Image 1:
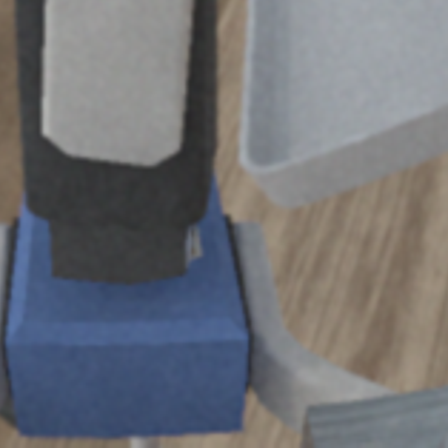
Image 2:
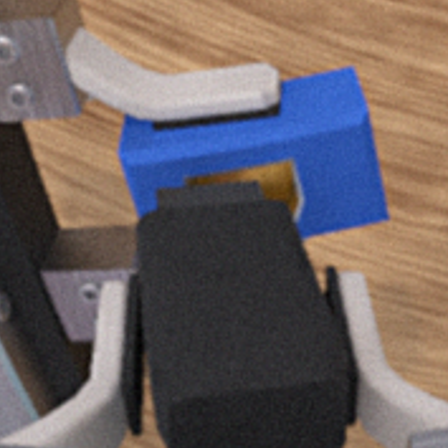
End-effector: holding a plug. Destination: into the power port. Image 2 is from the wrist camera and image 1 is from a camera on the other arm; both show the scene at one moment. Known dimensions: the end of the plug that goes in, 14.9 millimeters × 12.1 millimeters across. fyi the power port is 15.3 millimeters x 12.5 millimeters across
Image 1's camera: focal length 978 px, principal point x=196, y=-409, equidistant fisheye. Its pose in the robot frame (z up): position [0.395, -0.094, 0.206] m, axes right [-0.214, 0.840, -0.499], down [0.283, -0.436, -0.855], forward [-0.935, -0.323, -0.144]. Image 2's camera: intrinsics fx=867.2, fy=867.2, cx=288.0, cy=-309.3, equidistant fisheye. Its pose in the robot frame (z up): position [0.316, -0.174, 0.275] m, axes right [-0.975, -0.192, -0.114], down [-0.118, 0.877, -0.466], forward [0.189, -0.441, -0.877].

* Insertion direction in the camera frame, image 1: [-0.01, 1.00, 0.02]
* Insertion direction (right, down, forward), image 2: [-0.08, -0.02, 1.00]

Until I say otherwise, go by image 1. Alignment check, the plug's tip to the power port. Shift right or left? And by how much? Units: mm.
0.2 mm right
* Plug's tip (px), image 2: x=209, y=216
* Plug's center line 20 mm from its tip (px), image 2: x=227, y=298
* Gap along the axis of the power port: 1.9 mm
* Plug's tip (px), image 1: x=129, y=245
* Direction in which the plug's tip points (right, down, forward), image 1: [0.00, 0.99, -0.10]

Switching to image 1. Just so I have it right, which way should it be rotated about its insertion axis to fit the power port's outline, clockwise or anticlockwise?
Anticlockwise
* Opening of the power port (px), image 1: x=130, y=225
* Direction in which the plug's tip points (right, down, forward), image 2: [-0.19, 0.00, 0.98]
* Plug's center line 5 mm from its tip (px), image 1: x=128, y=203

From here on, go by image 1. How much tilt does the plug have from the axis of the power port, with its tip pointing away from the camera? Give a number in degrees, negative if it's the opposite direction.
-7

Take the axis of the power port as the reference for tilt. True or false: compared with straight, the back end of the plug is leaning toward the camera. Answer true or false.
false
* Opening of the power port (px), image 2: x=247, y=203
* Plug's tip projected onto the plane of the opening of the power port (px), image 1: x=130, y=259
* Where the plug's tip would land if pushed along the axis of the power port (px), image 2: x=209, y=209

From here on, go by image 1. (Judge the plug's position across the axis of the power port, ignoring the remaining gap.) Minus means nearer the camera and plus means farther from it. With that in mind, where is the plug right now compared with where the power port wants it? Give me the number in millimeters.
-5.8 mm

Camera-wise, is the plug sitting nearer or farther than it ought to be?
nearer
